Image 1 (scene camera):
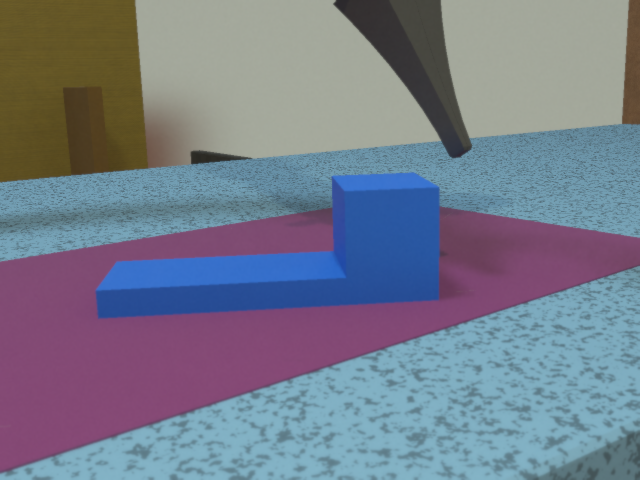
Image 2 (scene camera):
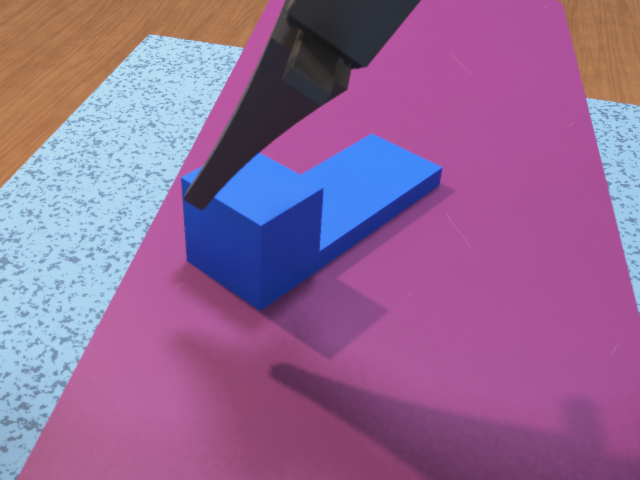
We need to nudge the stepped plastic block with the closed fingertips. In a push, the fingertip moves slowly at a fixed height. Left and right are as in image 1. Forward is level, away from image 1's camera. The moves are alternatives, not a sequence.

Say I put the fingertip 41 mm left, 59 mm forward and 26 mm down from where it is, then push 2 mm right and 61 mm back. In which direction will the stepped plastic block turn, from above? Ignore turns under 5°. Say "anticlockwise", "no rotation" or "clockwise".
clockwise

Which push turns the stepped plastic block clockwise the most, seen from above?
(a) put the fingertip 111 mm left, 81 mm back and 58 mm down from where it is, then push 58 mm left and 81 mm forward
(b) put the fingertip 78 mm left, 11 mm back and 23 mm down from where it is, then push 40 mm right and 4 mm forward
(a)
